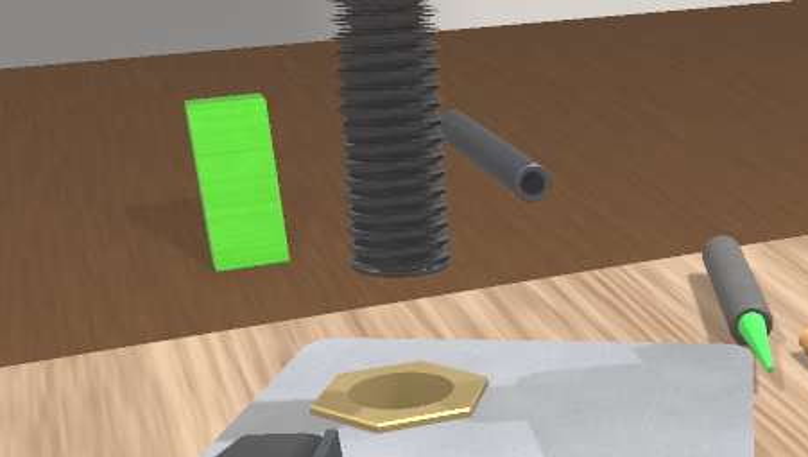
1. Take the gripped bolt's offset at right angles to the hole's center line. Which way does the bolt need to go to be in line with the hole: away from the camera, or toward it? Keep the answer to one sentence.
It needs to go away from the camera.
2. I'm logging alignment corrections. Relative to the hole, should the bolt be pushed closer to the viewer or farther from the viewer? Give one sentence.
It should be pushed farther from the viewer.
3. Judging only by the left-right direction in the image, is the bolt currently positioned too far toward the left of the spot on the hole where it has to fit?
No
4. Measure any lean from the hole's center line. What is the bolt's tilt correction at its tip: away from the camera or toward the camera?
The tip needs 3° away from the camera.
